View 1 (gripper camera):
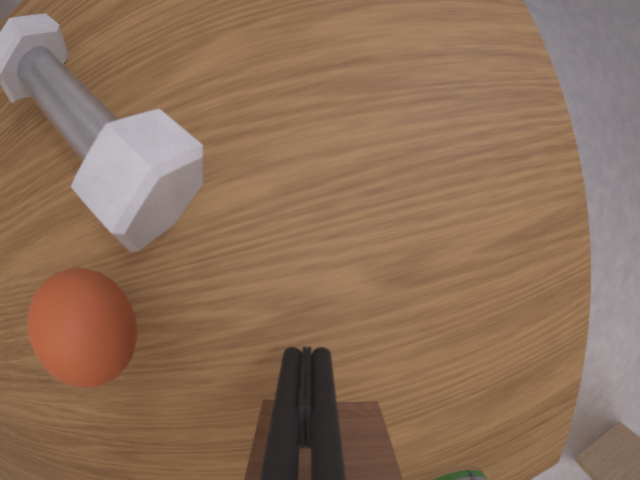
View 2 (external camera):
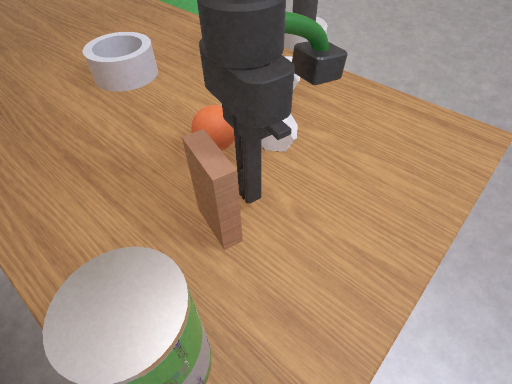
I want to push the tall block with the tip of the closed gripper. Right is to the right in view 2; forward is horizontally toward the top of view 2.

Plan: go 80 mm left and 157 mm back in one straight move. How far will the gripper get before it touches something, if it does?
About 24 mm
